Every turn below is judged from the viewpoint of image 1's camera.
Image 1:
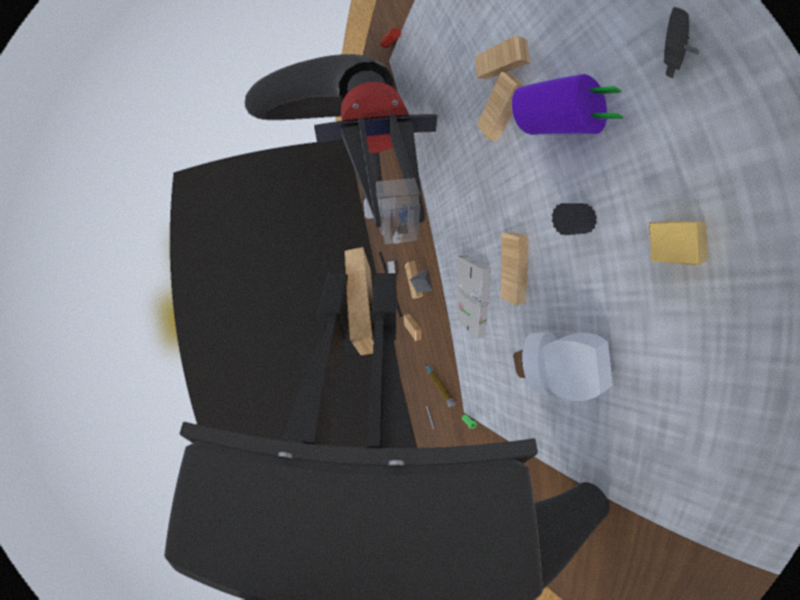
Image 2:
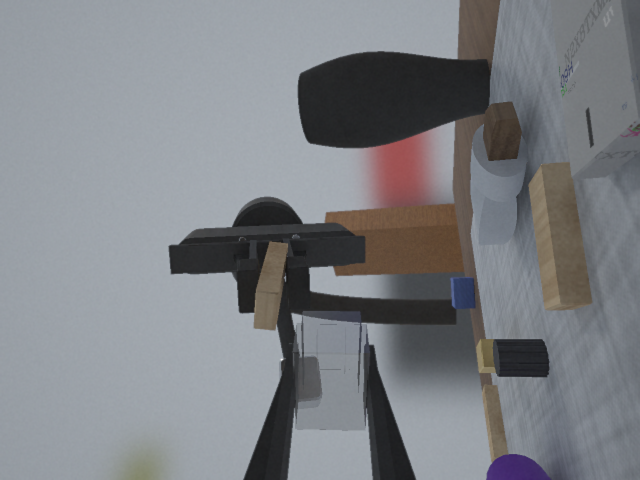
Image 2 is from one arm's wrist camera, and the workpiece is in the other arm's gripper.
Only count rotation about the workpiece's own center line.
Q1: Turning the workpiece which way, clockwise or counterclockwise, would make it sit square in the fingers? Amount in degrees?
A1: clockwise, 6°

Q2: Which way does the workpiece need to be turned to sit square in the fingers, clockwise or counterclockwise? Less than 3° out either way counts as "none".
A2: clockwise
